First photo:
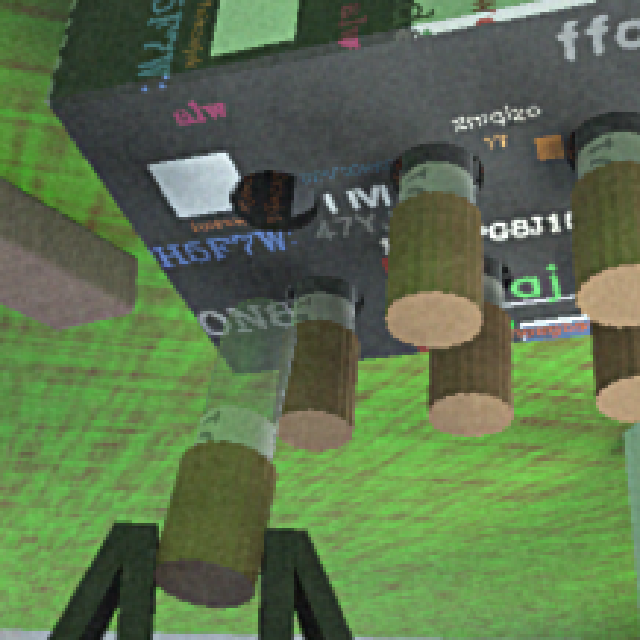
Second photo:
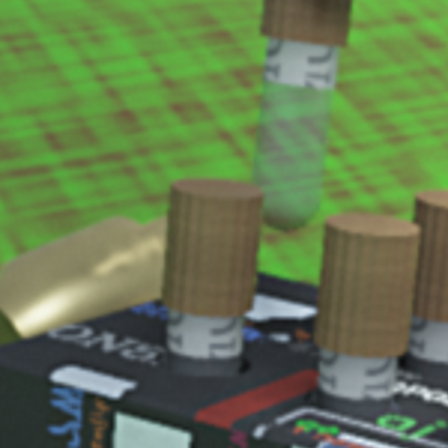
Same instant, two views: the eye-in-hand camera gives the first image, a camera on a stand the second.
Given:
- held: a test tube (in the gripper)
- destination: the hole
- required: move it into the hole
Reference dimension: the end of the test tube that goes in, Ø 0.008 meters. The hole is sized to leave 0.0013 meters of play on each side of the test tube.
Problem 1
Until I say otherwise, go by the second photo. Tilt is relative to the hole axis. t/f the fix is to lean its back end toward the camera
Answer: true

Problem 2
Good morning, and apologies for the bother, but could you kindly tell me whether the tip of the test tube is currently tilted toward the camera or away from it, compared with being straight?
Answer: Toward

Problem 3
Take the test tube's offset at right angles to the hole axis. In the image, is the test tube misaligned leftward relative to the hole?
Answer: Yes

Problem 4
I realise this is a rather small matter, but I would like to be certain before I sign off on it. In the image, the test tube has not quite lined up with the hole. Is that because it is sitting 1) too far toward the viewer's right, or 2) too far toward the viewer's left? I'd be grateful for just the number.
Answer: 2

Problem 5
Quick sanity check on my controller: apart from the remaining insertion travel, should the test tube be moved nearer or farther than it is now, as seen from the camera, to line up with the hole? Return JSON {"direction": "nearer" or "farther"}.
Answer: {"direction": "farther"}

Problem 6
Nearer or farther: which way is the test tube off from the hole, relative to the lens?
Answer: Nearer
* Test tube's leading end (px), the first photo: (265, 307)
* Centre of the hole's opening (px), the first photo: (274, 202)
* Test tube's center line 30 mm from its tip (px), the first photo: (213, 538)
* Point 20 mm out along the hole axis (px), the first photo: (256, 344)
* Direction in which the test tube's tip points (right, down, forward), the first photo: [0.13, -0.80, 0.58]
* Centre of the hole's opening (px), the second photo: (296, 329)
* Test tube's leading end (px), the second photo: (282, 229)
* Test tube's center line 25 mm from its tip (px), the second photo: (307, 12)
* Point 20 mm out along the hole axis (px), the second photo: (312, 163)
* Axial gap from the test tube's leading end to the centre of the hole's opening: 12.4 mm
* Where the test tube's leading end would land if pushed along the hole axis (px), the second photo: (272, 332)
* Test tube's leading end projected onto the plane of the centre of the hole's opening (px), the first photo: (275, 223)

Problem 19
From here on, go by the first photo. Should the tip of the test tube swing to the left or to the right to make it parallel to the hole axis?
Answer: Left

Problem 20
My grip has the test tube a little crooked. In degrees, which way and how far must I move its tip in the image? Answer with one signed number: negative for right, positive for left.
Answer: 4°
